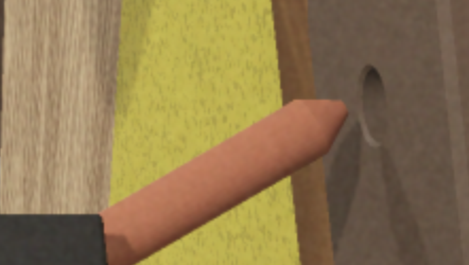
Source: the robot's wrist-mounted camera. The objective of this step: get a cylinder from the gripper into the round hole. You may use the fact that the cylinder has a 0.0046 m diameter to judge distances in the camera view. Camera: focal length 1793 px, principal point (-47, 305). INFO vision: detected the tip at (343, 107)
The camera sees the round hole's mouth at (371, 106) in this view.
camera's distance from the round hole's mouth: 13.5 cm

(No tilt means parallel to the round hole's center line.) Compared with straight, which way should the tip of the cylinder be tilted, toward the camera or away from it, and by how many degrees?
Away from the camera, 3°

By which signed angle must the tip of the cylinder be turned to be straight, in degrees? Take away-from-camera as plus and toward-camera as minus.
+3°
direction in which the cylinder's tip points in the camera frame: [0.87, -0.50, 0.02]

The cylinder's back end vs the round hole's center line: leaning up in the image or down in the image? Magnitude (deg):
down, 23°

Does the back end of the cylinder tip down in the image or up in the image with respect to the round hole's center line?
down
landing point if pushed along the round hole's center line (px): (369, 105)
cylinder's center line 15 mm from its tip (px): (167, 209)
